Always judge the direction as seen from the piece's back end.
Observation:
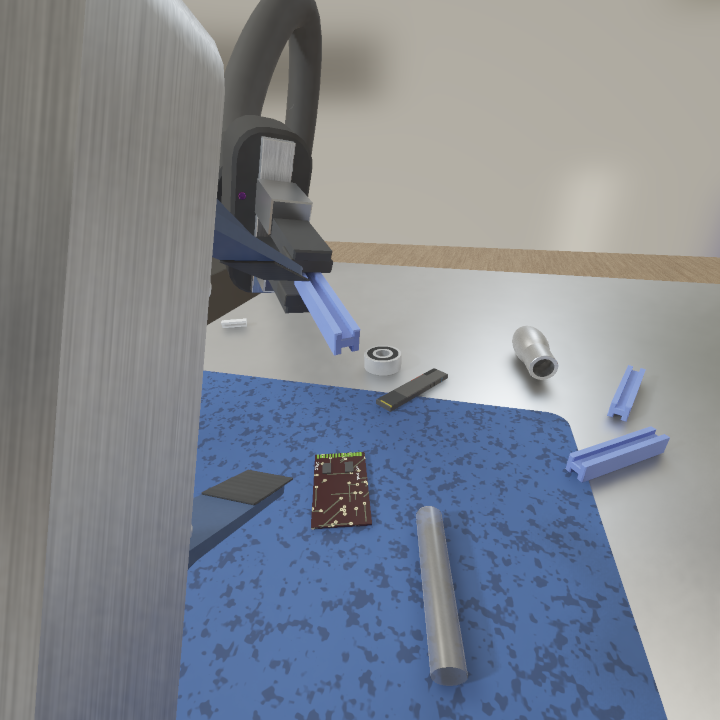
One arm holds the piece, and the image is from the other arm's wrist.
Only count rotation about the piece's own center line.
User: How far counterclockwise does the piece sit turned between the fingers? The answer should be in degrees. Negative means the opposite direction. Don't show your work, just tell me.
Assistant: -10
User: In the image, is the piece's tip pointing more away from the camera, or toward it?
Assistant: Toward
